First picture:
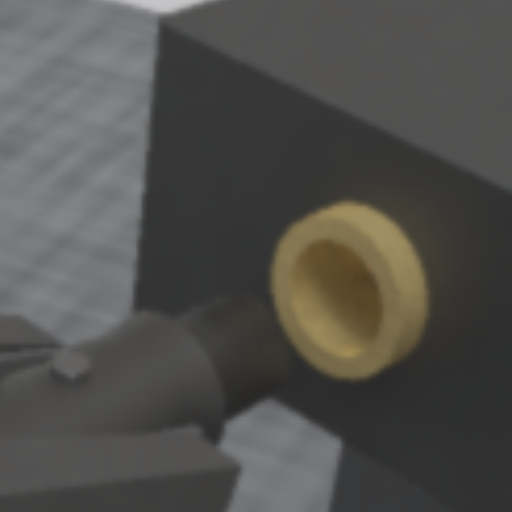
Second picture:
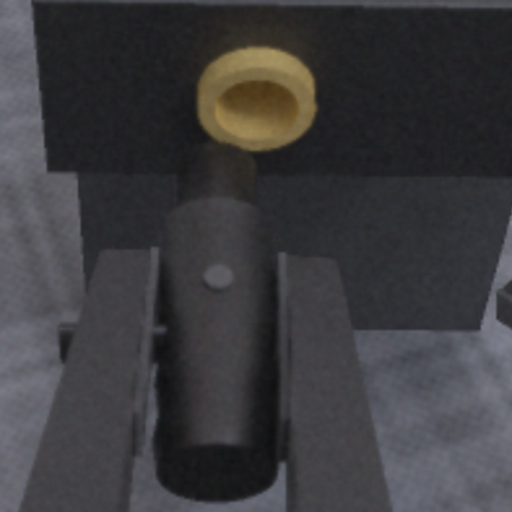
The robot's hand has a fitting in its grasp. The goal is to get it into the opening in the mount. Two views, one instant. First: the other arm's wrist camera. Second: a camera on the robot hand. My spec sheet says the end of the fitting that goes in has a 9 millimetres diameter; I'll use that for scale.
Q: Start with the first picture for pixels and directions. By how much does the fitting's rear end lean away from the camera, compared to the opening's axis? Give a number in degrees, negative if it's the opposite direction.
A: 2
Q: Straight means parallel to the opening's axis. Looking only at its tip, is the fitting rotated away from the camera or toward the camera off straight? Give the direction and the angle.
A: Toward the camera, 2°
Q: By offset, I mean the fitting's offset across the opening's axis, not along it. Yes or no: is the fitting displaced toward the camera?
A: No
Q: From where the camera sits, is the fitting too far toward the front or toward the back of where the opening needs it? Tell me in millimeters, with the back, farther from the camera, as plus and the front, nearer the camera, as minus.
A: +6 mm
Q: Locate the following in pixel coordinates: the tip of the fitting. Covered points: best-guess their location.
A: (249, 345)
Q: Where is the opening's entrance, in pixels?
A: (335, 298)
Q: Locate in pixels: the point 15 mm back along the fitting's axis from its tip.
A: (116, 415)
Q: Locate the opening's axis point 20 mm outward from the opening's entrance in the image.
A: (159, 385)
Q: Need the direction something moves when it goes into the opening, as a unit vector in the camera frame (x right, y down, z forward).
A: [0.70, -0.44, 0.57]
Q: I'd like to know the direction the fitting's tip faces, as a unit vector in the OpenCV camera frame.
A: [0.70, -0.46, 0.54]
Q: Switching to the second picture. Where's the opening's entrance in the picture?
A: (256, 110)
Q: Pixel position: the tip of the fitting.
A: (216, 166)
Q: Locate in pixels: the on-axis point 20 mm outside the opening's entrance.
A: (262, 249)
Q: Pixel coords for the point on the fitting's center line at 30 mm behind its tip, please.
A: (217, 400)
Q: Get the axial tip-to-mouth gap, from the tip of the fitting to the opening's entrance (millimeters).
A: 4 mm
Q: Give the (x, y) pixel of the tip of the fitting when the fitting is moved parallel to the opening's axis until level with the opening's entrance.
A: (216, 139)
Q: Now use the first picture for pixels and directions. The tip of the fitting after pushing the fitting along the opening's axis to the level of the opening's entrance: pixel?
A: (284, 327)
